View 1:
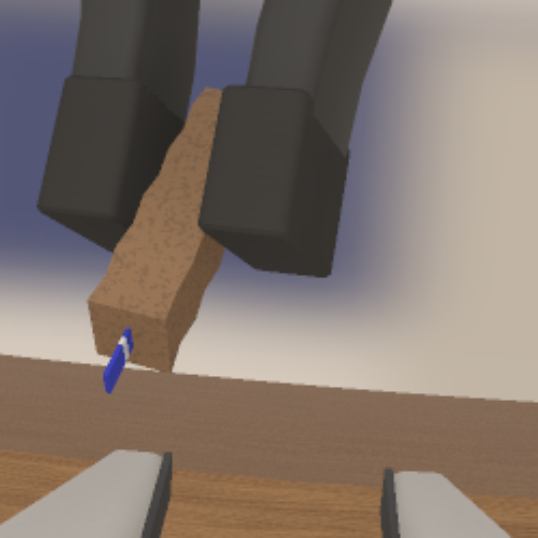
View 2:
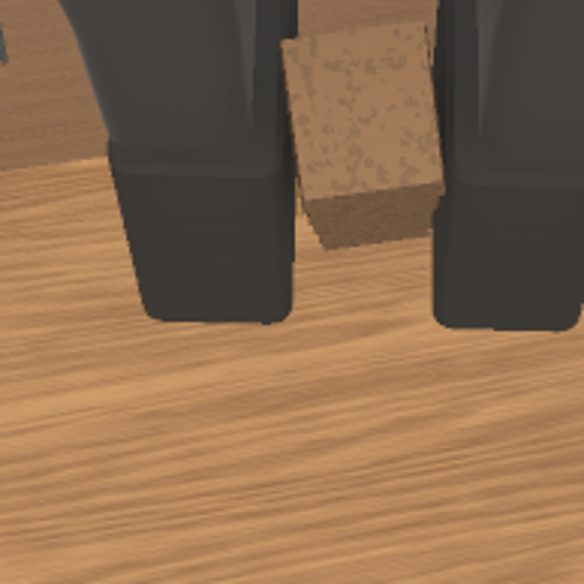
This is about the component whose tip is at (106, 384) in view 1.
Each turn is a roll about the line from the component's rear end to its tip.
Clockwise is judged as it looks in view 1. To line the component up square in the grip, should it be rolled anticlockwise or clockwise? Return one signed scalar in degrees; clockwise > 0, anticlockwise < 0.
-9
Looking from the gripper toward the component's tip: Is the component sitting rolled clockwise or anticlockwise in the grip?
anticlockwise
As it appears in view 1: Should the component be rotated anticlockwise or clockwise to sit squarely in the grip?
anticlockwise
